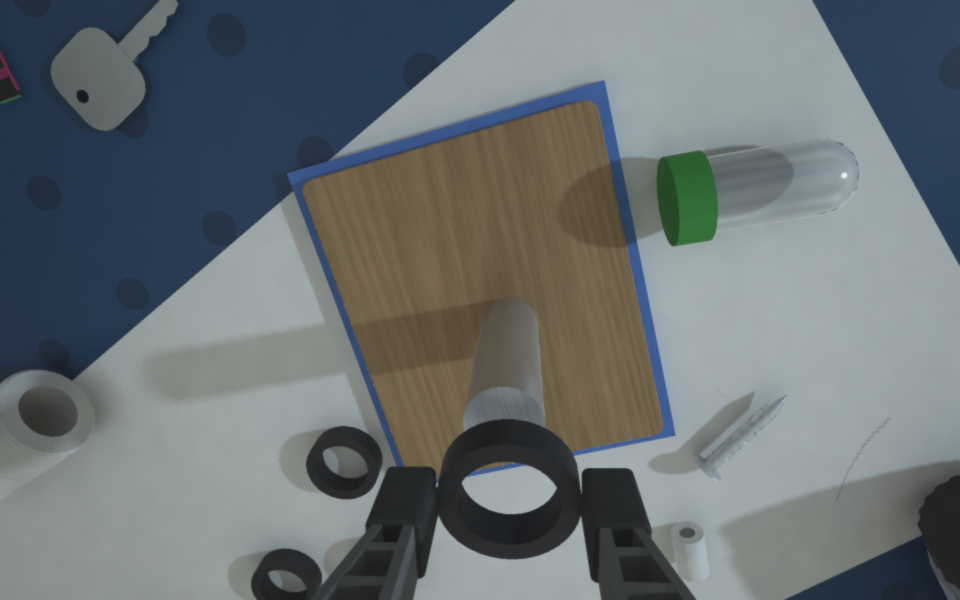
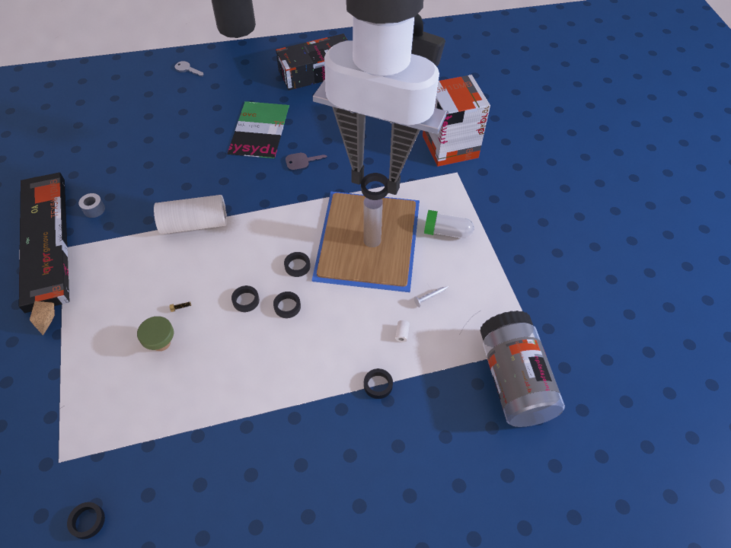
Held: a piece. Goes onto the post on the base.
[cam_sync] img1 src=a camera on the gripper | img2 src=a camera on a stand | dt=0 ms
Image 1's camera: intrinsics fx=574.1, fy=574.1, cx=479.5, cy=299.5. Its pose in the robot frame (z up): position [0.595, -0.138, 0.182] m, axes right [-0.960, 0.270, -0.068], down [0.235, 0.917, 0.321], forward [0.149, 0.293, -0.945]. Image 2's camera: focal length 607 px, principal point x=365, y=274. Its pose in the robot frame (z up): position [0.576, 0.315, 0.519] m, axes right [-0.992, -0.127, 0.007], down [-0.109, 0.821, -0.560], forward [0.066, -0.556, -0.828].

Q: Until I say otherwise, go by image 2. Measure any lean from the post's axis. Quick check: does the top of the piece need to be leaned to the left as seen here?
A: No.
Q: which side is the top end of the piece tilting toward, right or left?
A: left
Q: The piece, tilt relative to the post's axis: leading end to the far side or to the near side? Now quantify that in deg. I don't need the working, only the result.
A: 4° to the far side
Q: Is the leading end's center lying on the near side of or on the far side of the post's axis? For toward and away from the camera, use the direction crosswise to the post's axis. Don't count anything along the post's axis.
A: near side
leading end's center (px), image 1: x=509, y=475
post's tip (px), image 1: x=503, y=423
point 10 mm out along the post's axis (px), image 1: x=502, y=448
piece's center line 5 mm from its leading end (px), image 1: x=508, y=493
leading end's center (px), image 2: x=375, y=189
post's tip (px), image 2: x=373, y=201
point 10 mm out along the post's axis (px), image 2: x=373, y=194
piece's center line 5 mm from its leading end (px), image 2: x=375, y=185
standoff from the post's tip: 19.0 mm
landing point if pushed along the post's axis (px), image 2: x=374, y=202
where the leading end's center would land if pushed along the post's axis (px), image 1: x=511, y=424
